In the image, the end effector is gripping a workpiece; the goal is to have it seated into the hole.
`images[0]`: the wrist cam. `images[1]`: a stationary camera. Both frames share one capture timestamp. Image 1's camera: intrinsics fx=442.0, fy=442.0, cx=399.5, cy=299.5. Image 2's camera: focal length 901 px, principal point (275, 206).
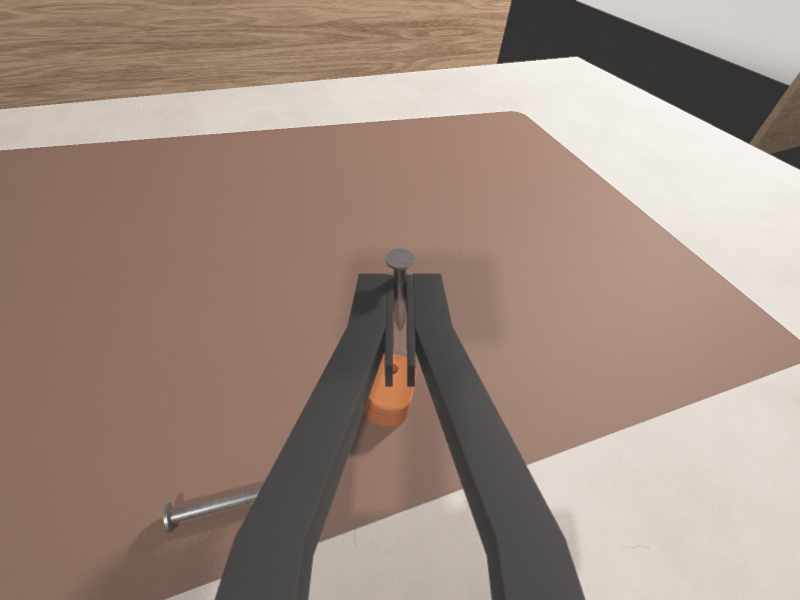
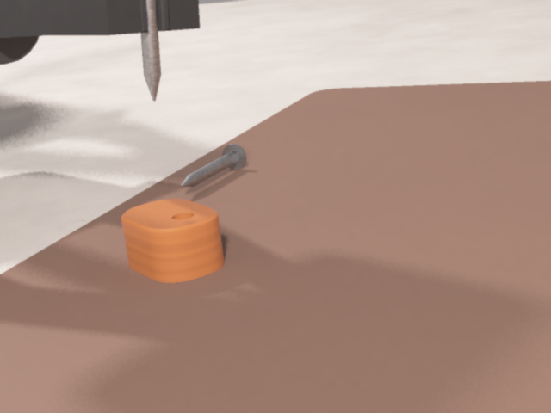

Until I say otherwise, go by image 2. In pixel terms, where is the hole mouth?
(182, 216)

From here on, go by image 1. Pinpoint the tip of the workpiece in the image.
(399, 331)

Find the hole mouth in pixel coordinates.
(391, 368)

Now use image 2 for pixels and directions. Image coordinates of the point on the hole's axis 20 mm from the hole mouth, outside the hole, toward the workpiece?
(171, 139)

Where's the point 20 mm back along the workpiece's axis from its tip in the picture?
(148, 17)

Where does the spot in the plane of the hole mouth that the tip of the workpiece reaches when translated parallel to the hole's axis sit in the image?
(171, 215)

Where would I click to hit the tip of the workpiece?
(154, 100)

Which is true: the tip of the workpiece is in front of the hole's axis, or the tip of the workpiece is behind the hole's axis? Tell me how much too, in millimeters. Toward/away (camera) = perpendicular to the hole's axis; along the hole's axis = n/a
behind, 2.4 mm

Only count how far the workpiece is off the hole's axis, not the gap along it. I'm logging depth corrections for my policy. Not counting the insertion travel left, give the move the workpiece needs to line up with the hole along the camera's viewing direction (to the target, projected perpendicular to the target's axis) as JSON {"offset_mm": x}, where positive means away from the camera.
{"offset_mm": -2.4}

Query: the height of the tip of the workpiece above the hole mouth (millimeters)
29.5 mm

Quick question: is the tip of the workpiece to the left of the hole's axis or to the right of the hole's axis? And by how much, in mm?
left, 2.8 mm

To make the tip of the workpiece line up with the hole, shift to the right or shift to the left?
right

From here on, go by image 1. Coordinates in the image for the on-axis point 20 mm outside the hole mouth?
(395, 339)

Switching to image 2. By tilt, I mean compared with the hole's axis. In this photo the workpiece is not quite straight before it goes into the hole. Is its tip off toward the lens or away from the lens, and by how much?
Toward the lens, 3°

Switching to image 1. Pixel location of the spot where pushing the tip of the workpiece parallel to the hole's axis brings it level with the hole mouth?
(393, 375)

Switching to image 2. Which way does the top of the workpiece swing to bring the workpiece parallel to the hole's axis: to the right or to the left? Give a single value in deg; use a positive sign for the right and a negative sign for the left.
-4

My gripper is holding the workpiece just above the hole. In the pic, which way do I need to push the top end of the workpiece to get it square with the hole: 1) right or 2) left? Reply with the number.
2
